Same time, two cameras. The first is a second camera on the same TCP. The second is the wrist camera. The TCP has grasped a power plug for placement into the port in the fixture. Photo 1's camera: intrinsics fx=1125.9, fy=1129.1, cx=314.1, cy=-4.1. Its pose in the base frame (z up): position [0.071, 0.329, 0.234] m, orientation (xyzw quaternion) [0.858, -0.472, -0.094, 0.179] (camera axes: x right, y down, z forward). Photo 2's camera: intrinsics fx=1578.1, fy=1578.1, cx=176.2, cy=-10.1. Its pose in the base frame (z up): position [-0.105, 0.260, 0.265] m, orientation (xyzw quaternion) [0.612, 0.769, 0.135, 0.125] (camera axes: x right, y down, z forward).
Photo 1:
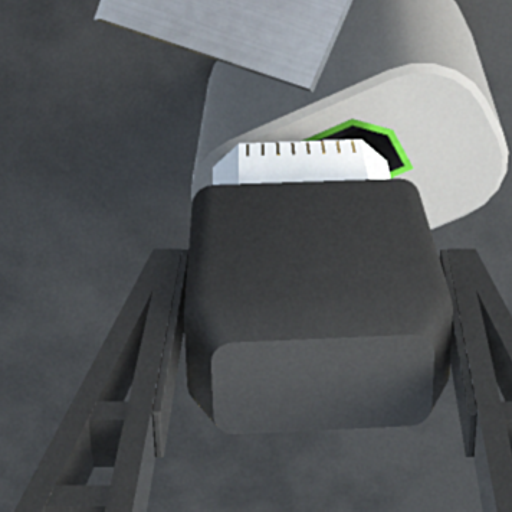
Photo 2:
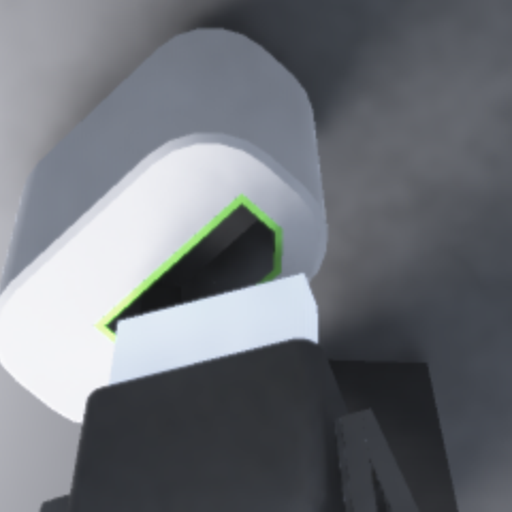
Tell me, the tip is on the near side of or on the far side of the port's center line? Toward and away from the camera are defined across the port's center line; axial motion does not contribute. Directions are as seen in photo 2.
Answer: far side
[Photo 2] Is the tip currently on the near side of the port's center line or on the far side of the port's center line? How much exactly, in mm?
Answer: far side, 2.5 mm
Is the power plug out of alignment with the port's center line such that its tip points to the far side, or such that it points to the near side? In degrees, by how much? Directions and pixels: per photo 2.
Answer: near side, 4°
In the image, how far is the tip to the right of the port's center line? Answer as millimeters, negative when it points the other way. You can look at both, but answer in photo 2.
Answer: 2.9
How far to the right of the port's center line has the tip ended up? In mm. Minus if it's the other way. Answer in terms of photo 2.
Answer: 2.9
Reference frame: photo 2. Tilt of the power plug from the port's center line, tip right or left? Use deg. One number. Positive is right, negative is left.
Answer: 2
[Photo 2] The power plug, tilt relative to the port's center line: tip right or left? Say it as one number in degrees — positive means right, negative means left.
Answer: 2
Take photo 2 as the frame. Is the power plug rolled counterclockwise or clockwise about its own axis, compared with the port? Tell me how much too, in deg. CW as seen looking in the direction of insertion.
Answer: clockwise, 26°
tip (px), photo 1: (299, 168)
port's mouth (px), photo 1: (313, 173)
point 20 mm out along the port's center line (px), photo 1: (314, 259)
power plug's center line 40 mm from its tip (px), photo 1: (320, 354)
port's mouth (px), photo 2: (198, 288)
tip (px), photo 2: (221, 324)
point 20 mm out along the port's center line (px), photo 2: (196, 383)
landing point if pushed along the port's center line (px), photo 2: (221, 306)
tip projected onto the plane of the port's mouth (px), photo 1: (300, 153)
